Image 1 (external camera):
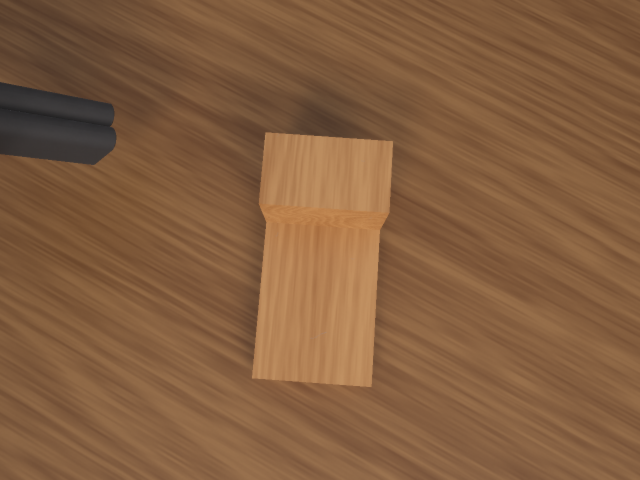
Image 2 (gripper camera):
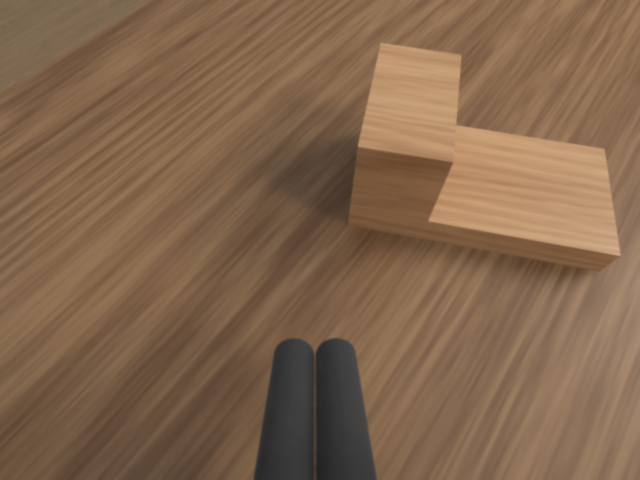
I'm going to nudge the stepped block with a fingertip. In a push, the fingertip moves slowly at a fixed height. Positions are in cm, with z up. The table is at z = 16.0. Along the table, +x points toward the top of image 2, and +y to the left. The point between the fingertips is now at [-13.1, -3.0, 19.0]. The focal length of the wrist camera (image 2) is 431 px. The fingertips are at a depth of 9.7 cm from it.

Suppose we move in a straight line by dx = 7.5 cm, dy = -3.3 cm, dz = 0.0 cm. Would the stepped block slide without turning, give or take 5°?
No.
